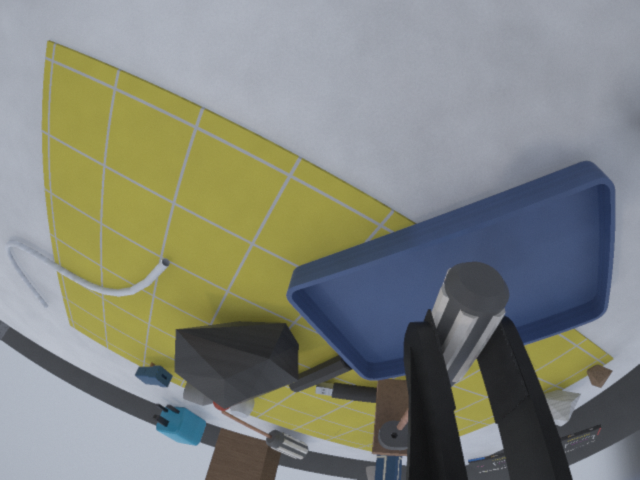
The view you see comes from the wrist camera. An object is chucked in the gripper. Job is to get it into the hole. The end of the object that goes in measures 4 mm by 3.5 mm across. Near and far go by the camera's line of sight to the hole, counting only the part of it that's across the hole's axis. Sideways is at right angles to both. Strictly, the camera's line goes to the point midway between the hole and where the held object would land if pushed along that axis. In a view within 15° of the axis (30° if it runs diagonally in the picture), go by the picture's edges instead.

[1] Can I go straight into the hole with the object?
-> Yes. It's lined up and straight, so push it straight in.
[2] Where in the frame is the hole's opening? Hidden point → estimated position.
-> (394, 435)
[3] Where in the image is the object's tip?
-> (400, 427)
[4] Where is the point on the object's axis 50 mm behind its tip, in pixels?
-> (423, 390)
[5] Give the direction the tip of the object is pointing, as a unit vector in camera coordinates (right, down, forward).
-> [0.00, 0.77, 0.64]
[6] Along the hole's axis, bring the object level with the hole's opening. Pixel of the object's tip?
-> (394, 435)
